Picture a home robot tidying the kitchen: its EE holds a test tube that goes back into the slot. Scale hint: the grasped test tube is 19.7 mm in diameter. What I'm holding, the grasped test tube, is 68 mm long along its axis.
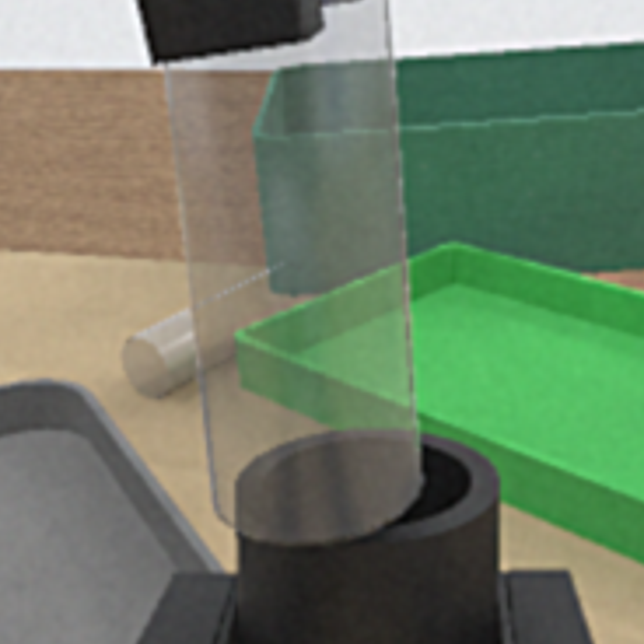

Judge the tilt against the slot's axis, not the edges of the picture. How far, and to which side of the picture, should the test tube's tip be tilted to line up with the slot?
3° to the left

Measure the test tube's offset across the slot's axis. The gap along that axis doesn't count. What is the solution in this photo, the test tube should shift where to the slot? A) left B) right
B

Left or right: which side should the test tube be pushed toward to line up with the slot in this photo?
right

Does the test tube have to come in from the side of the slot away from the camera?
No

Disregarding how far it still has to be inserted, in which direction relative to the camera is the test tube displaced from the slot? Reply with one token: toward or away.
toward

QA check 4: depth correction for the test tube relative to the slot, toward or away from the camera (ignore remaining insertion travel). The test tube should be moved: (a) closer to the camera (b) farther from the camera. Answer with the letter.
b

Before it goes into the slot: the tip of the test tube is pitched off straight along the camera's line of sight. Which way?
Away from the lens
